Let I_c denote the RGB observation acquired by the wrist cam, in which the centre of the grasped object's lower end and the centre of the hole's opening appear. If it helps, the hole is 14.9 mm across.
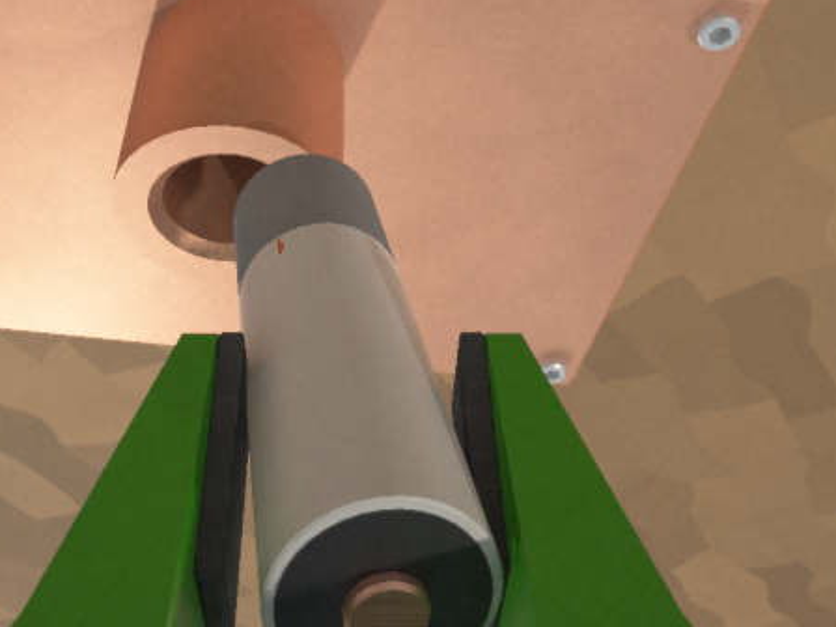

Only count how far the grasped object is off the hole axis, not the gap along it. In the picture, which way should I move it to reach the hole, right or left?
left
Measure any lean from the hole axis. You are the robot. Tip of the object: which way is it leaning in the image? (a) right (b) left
b
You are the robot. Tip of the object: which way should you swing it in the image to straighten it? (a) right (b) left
a
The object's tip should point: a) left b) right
b
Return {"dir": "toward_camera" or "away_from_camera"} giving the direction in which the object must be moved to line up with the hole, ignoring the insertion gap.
{"dir": "away_from_camera"}
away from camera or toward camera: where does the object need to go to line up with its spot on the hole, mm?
away from camera, 10 mm
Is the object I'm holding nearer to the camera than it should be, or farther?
It's nearer than it should be.
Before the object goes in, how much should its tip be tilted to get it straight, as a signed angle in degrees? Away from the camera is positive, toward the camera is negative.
-22°
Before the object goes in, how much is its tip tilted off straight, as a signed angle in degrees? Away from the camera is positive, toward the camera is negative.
+22°
